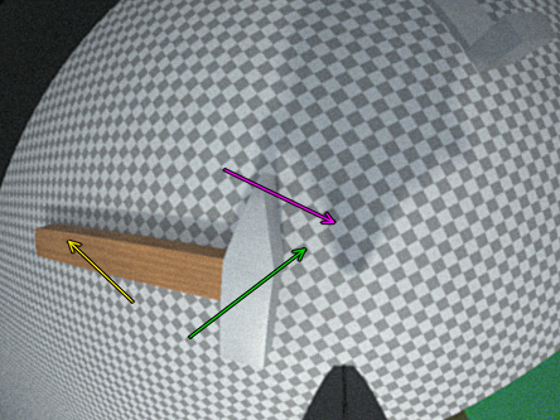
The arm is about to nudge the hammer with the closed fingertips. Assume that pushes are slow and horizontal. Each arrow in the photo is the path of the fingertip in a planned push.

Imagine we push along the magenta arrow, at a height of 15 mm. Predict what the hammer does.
It slides, and turns clockwise by about 40° (seen from above).
